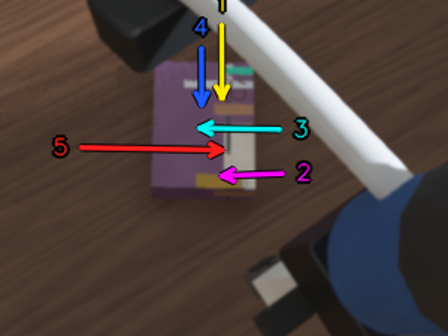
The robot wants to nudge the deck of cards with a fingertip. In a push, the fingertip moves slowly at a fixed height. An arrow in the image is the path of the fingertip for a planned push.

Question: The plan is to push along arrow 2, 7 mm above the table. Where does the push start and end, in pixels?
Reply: From [282, 173] to [221, 175]

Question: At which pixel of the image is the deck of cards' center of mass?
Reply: [203, 129]

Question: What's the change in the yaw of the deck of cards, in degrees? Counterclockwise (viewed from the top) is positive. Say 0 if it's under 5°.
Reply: -26
